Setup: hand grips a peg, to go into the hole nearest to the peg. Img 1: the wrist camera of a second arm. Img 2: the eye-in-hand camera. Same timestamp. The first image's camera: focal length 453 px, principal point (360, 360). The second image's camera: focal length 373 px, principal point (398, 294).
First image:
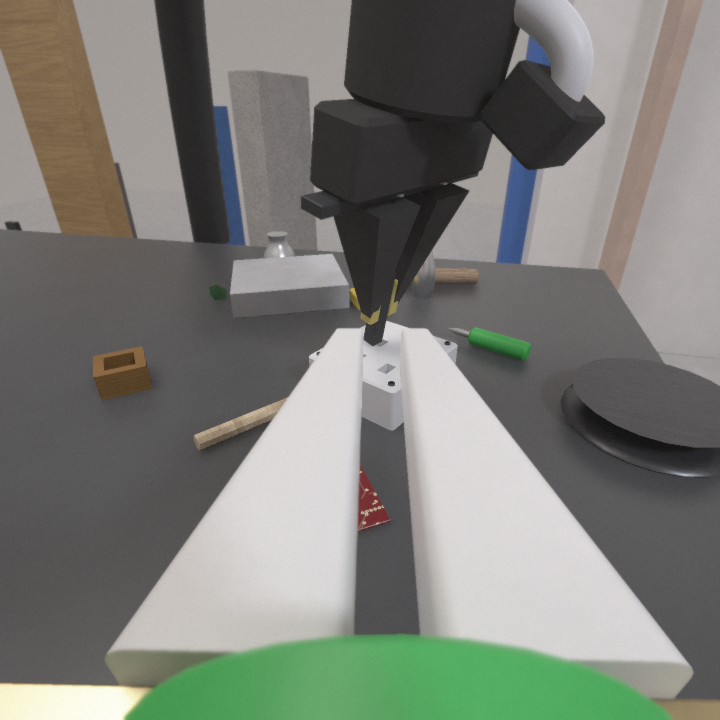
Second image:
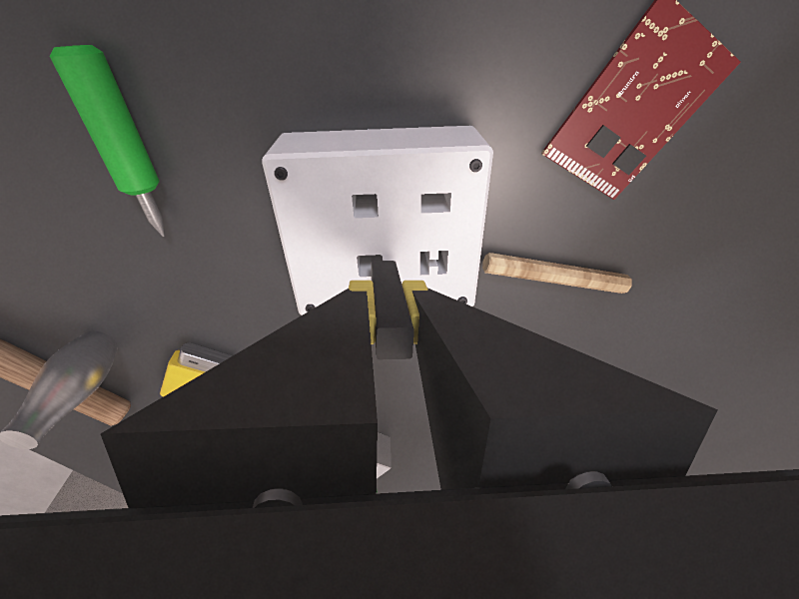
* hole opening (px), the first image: (378, 342)
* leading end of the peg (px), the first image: (372, 340)
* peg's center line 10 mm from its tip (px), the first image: (375, 327)
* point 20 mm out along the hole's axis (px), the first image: (379, 313)
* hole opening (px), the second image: (370, 266)
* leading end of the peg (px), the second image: (383, 272)
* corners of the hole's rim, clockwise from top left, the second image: (356, 255), (382, 254), (383, 275), (358, 277)
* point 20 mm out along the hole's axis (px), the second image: (369, 299)
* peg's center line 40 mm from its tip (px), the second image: (392, 325)
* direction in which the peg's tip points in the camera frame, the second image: [-0.09, -0.41, 0.91]
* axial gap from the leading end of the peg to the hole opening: 0.003 m
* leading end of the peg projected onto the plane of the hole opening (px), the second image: (383, 268)
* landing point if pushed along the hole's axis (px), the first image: (372, 344)
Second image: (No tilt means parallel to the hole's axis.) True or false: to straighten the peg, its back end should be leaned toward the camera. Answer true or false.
false
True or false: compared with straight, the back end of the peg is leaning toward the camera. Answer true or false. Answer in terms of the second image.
true
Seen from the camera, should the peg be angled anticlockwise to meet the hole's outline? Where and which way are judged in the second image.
Yes
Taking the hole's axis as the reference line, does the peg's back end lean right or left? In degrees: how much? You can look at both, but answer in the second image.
right, 2°
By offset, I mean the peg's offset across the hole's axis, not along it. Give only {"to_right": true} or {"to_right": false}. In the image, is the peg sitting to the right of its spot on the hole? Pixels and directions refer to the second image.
{"to_right": true}
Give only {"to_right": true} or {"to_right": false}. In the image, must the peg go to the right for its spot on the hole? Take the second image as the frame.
{"to_right": false}
